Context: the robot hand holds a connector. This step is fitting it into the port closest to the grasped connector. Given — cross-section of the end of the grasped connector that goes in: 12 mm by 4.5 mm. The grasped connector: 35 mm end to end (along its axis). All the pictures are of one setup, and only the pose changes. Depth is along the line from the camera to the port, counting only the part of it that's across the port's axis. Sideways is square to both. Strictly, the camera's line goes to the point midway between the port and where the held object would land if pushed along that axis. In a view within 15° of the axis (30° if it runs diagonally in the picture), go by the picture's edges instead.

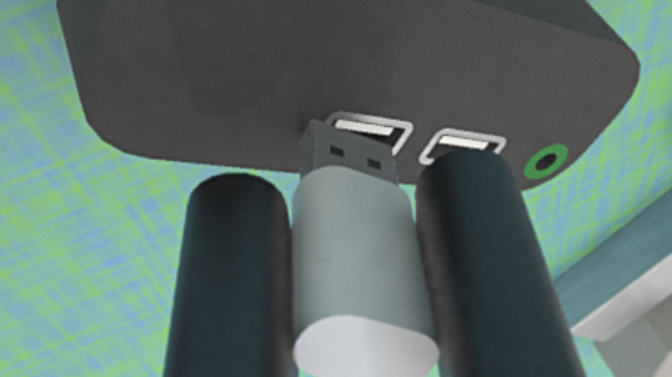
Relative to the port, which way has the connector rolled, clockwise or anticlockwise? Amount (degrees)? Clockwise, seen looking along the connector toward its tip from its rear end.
anticlockwise, 2°
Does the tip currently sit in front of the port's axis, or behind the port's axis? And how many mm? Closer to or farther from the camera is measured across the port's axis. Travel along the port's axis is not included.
in front, 3.7 mm
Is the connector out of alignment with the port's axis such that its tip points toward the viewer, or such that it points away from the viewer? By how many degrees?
away, 16°
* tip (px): [345, 144]
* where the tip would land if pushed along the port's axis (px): [338, 130]
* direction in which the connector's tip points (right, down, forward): [-0.05, -0.67, 0.74]
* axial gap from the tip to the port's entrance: 2.8 mm

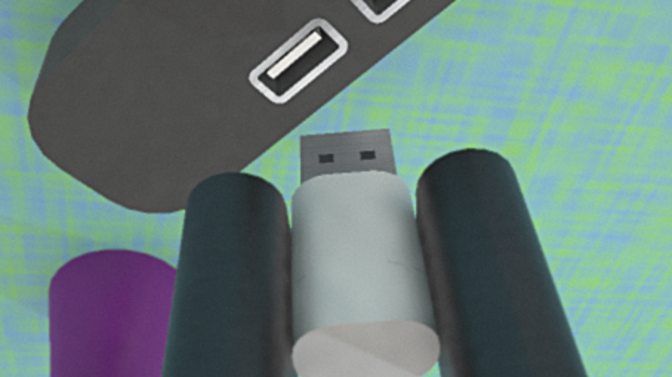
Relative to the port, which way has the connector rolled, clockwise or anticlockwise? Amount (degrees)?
clockwise, 37°
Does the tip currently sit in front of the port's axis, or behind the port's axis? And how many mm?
behind, 3.9 mm
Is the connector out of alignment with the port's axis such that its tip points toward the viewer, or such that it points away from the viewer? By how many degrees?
away, 1°
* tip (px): [345, 144]
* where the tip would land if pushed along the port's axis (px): [333, 80]
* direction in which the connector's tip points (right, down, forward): [-0.05, -0.67, 0.74]
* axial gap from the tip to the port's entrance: 16.1 mm
